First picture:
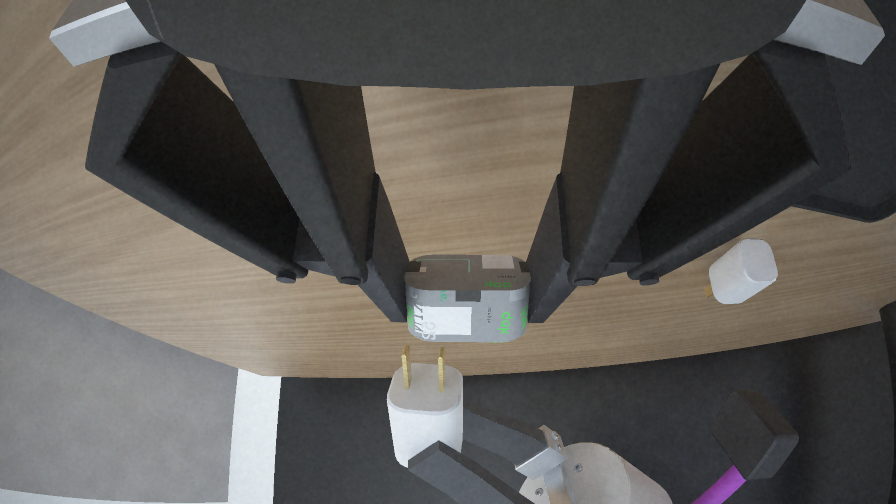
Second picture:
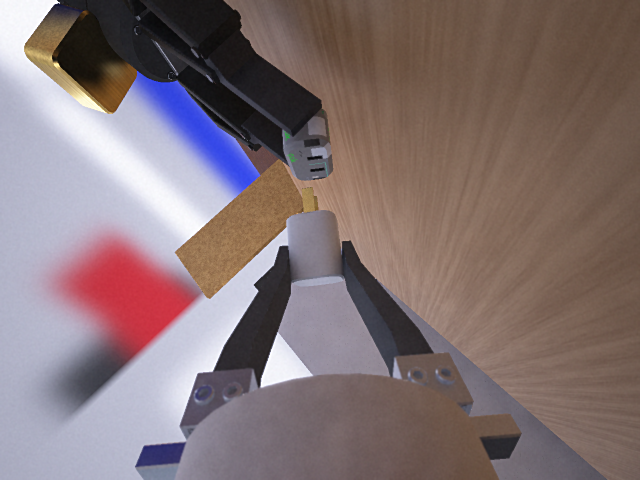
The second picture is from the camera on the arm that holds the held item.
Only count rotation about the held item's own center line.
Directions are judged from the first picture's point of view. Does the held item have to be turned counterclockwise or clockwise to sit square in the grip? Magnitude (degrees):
counterclockwise, 10°

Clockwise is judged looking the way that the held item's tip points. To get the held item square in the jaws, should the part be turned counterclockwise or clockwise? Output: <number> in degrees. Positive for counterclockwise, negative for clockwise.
-10

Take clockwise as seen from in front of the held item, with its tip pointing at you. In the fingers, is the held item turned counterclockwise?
no

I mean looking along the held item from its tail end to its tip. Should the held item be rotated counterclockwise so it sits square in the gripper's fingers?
no
